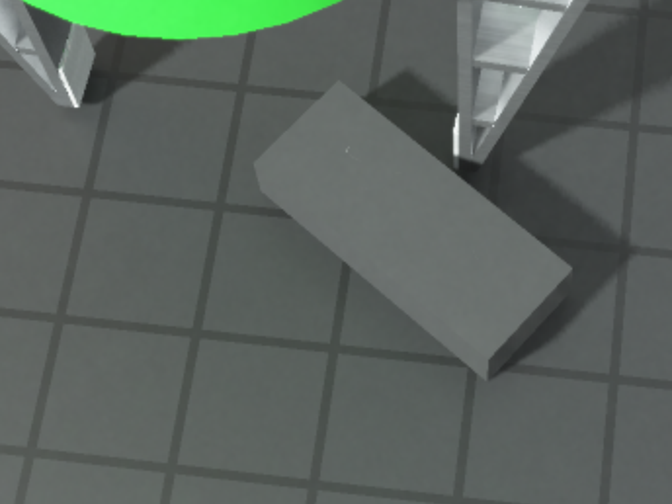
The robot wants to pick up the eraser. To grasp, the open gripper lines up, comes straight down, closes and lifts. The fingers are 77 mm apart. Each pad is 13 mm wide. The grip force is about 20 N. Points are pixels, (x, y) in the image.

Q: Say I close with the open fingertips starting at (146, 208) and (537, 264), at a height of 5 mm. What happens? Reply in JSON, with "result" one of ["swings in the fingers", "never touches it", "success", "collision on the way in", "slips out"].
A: {"result": "collision on the way in"}
